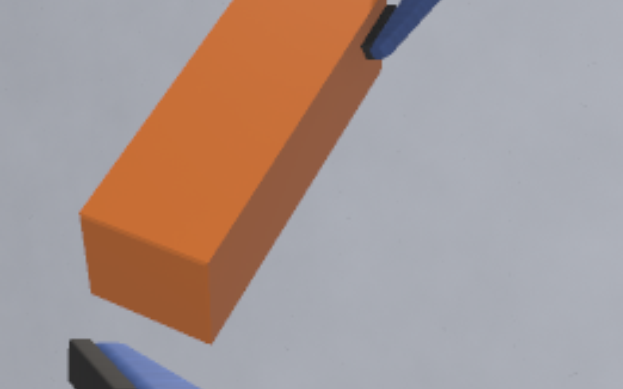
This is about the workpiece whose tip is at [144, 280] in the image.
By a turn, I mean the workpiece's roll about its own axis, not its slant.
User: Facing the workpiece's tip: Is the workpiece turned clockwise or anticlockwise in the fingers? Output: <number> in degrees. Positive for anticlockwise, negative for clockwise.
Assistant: -23.0

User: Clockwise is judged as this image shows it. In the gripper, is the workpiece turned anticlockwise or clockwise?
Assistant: clockwise
